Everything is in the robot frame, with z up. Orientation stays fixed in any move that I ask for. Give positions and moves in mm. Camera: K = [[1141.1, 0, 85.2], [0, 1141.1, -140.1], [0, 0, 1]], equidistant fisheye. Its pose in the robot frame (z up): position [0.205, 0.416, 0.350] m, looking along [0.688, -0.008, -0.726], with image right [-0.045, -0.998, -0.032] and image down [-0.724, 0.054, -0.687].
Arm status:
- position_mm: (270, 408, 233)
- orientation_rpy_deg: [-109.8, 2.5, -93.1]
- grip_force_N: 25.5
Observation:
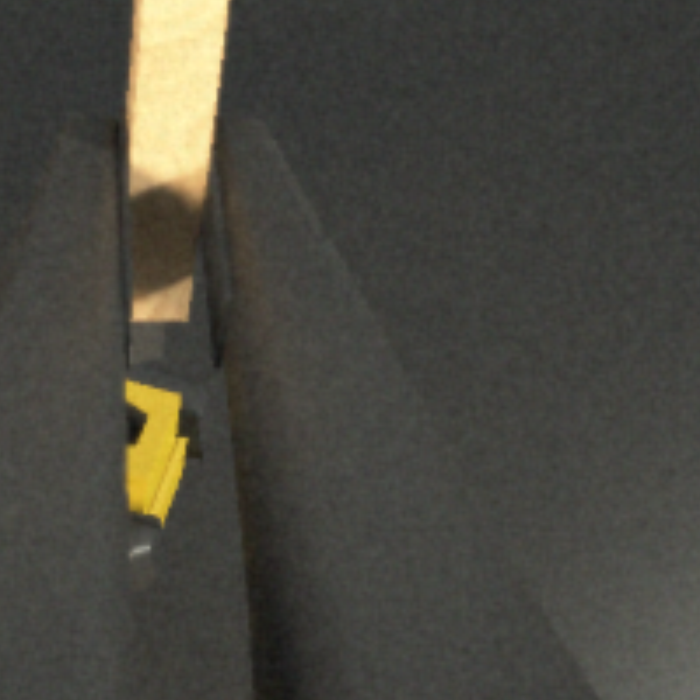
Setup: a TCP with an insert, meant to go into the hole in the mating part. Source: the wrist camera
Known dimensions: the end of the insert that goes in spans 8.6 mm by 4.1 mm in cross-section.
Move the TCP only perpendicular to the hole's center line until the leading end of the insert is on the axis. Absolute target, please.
(268, 410, 234)
